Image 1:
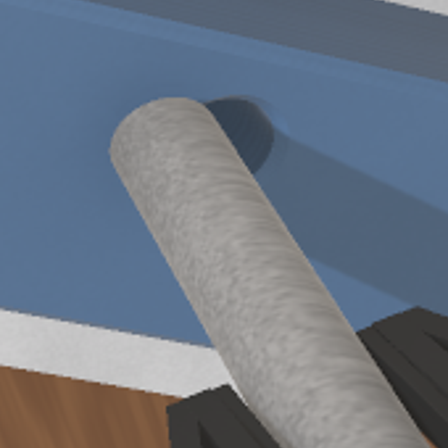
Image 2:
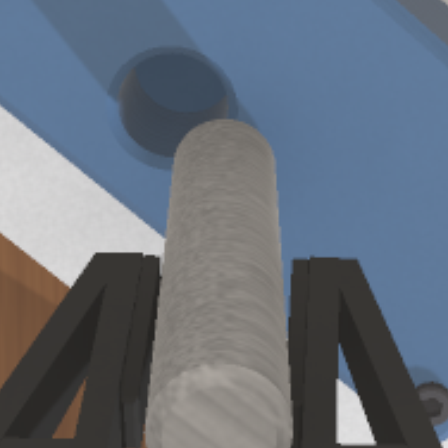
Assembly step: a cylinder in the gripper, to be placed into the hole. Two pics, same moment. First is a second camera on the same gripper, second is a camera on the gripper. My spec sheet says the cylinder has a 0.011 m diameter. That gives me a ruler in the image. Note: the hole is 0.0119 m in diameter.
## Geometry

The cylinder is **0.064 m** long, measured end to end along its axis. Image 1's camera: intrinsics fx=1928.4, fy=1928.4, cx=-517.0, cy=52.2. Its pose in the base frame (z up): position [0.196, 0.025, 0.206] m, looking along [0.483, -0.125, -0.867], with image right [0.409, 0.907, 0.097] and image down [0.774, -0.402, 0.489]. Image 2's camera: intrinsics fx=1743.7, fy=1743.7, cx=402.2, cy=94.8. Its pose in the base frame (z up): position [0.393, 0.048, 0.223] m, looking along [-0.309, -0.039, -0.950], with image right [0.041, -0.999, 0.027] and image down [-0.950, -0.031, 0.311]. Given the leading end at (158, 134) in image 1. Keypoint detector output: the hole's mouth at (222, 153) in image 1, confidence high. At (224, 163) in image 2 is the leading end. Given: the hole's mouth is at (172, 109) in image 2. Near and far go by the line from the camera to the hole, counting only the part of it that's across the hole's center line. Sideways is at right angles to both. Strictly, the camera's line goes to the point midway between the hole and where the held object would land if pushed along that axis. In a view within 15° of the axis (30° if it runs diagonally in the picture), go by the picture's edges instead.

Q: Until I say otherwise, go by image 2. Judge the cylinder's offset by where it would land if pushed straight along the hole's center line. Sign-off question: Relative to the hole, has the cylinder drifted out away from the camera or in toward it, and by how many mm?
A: Out away from the camera, 4.5 mm
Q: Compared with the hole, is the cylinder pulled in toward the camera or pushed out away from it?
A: Pushed out
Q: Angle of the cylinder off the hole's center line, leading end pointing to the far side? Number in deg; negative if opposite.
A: +3
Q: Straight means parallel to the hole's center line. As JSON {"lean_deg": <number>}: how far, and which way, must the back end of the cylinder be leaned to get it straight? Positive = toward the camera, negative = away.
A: {"lean_deg": -3}
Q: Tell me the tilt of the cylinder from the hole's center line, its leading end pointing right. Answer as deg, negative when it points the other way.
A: -3
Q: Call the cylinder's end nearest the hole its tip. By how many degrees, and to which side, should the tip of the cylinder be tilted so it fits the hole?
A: 3° to the right
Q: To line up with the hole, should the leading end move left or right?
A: Left
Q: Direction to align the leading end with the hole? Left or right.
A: Left
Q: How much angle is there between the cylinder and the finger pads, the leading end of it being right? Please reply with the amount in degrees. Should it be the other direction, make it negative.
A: -4
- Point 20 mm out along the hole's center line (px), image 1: (312, 265)
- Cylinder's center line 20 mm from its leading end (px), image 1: (232, 256)
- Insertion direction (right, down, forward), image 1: [-0.10, -0.49, 0.87]
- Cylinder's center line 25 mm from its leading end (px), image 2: (222, 247)
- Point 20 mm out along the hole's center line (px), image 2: (151, 174)
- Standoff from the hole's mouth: 0.5 mm
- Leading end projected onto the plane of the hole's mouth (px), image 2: (224, 162)
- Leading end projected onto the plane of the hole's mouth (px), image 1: (157, 132)
